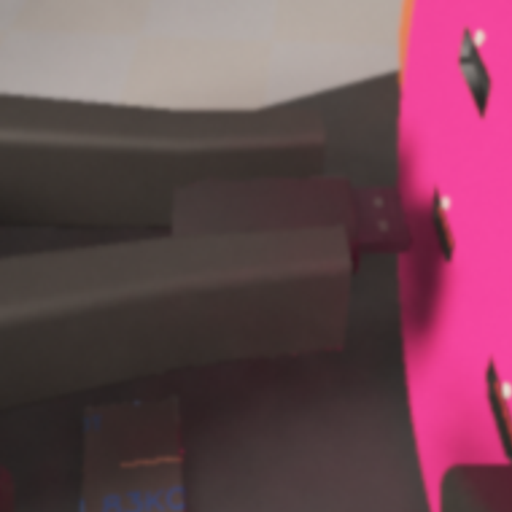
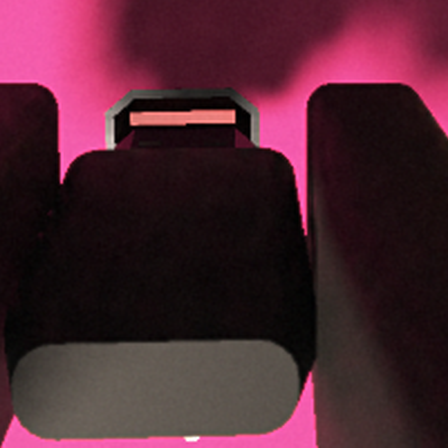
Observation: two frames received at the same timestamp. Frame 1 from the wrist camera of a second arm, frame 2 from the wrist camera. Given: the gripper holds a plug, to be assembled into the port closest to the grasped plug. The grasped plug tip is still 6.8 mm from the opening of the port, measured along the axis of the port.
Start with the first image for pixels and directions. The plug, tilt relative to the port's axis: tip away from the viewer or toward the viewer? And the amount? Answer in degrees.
toward, 1 degree

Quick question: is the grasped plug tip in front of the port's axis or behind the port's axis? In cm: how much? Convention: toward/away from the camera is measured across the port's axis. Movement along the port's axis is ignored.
0.0 cm

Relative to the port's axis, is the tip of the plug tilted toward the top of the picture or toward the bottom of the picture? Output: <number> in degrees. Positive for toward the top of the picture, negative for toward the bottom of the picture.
-1

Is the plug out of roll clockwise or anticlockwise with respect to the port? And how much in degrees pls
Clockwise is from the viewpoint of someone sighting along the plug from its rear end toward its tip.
clockwise, 1 degree

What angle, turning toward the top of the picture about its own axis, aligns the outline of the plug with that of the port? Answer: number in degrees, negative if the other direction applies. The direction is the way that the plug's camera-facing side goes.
1

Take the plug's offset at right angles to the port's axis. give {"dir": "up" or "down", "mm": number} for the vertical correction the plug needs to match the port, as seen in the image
{"dir": "down", "mm": 1}

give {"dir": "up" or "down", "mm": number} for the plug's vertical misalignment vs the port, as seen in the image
{"dir": "up", "mm": 1}
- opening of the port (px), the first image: [442, 226]
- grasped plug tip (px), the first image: [403, 222]
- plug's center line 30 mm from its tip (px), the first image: [232, 227]
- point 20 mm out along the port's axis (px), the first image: [329, 231]
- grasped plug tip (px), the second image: [185, 149]
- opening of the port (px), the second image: [182, 120]
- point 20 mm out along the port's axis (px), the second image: [165, 197]
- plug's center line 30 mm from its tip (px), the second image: [166, 305]
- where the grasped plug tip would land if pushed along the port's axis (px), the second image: [189, 126]
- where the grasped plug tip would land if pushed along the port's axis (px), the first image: [442, 221]
